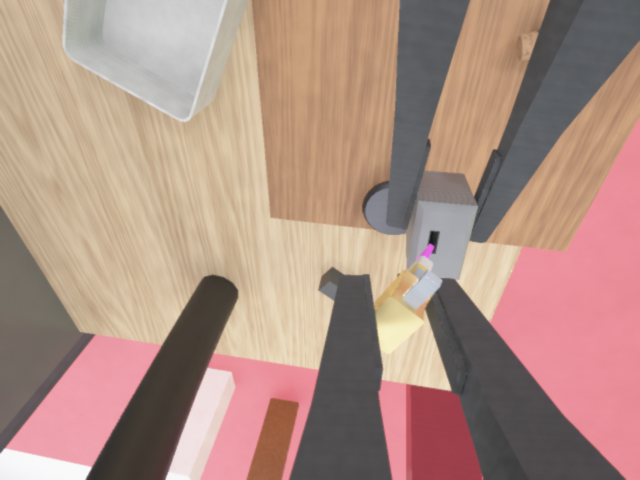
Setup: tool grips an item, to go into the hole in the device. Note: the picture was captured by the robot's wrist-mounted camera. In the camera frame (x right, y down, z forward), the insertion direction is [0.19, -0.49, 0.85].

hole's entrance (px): [432, 242]
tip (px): [425, 252]
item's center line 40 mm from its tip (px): [392, 319]
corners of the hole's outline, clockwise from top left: [431, 231], [438, 232], [434, 253], [427, 252]
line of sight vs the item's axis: 32°
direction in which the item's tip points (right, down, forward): [0.45, -0.45, 0.77]
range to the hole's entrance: 15.0 cm
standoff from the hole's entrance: 8.9 mm
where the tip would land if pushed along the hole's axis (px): [424, 240]
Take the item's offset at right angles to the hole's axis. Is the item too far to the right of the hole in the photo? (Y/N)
N
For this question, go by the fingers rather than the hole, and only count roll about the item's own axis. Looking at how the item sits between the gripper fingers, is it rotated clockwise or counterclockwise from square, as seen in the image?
Clockwise
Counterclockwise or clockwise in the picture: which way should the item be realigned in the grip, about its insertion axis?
counterclockwise
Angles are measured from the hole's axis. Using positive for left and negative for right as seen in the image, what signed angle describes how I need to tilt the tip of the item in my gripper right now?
15°
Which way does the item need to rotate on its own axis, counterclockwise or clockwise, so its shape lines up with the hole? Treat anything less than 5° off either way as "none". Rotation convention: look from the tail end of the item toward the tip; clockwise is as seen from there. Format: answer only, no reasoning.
counterclockwise
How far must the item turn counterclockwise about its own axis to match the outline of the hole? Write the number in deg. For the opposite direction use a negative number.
27
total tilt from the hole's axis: 16°
